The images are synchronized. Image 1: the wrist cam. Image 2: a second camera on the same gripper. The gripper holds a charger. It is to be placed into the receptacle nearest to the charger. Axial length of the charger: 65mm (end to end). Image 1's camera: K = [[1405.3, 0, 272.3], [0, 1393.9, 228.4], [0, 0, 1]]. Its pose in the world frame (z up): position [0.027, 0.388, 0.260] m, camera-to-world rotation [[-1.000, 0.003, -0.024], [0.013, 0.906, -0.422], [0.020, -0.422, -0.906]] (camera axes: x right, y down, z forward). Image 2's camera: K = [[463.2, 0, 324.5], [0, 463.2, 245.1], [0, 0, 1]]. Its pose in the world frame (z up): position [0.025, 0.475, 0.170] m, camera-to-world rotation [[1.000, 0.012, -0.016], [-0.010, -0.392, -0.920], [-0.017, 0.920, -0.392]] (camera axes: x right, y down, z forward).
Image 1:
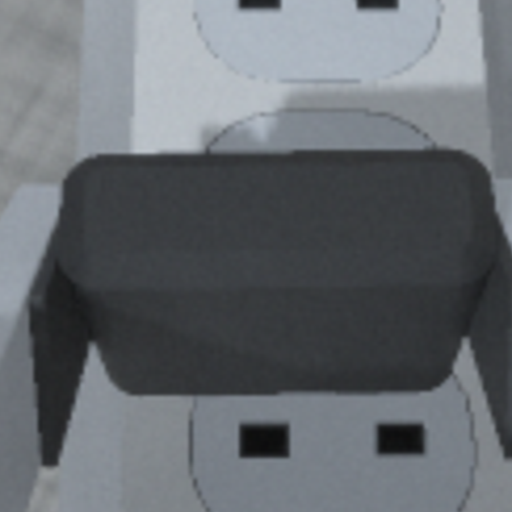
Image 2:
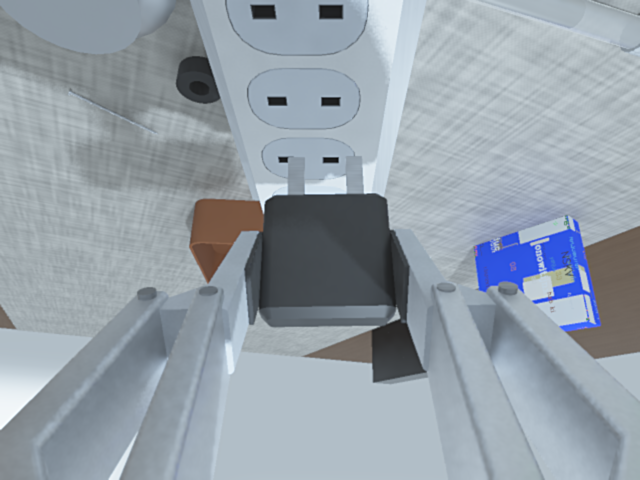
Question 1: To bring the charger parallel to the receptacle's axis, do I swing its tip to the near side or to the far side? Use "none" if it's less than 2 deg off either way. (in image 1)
Near side
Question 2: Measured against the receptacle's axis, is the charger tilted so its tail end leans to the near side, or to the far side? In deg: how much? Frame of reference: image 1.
Near side, 3 deg
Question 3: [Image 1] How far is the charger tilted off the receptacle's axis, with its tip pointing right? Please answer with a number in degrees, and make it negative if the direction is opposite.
1
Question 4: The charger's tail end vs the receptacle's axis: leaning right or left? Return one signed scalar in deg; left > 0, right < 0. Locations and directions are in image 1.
1
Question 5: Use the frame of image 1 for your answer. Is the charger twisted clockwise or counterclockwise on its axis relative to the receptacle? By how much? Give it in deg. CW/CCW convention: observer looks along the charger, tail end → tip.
0 deg
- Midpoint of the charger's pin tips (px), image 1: [279, 383]
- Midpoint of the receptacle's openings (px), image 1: [332, 439]
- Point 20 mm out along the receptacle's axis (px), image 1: [340, 401]
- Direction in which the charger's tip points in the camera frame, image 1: [0.01, 0.37, 0.93]
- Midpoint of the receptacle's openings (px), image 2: [304, 101]
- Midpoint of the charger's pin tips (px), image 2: [325, 158]
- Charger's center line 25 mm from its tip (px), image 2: [326, 214]
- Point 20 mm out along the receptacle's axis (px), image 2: [302, 141]
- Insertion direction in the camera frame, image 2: [0.02, -0.92, 0.39]
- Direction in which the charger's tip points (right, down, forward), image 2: [-0.01, -0.90, 0.44]
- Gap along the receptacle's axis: 27.5 mm
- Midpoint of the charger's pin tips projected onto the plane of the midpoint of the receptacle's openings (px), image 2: [326, 102]
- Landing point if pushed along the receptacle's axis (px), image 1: [275, 438]
